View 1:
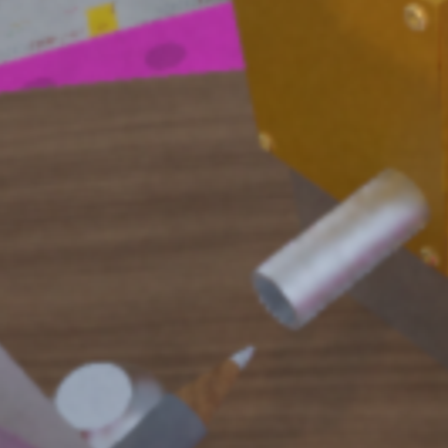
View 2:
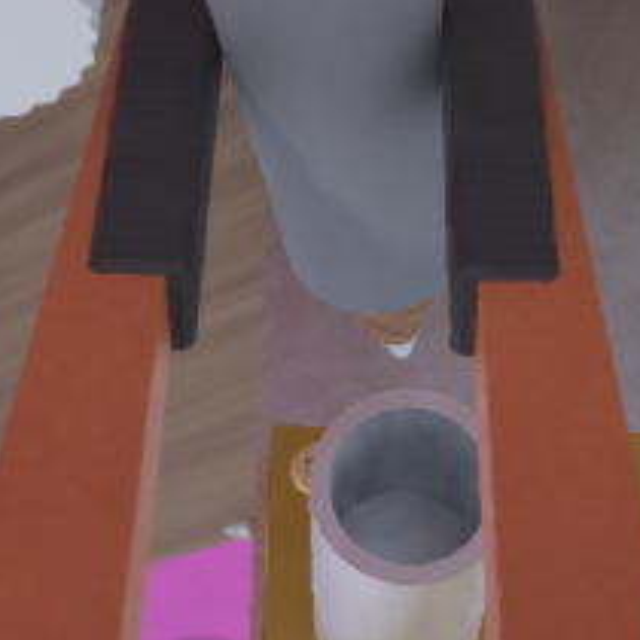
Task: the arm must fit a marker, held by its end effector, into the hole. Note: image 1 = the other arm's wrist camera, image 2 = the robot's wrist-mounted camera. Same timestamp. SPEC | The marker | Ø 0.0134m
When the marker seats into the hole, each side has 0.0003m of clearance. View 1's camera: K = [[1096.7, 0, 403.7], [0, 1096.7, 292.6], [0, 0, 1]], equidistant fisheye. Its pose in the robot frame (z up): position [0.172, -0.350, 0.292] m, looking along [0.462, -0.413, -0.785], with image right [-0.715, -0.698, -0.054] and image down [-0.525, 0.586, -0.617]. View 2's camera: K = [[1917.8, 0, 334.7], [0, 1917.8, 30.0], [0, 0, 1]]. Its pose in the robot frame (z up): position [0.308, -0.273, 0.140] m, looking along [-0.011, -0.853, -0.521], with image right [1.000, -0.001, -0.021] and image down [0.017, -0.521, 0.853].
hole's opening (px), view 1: (274, 300)
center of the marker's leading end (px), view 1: (251, 348)
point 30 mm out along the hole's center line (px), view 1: (179, 377)
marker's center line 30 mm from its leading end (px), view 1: (166, 433)
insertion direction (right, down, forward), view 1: [0.70, -0.59, 0.41]
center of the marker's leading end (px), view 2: (402, 350)
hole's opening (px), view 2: (410, 484)
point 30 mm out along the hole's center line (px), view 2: (423, 353)
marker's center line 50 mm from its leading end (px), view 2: (334, 46)
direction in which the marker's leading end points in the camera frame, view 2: [0.11, 0.52, 0.85]
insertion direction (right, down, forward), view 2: [0.00, 0.52, 0.85]
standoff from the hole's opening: 10.0 mm
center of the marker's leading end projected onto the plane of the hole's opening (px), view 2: (399, 393)
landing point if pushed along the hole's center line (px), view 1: (282, 323)
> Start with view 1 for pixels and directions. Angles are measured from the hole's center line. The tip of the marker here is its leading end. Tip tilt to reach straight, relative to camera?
4° toward the camera.
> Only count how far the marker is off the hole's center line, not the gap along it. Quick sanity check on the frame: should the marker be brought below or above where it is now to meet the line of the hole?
Above
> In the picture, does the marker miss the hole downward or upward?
It misses downward in the picture.
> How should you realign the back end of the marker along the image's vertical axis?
Tilt it up
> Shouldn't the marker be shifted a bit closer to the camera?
Yes
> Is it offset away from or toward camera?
Away
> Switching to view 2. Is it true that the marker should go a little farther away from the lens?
No
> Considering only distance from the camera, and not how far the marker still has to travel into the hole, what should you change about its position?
Move it closer to the camera
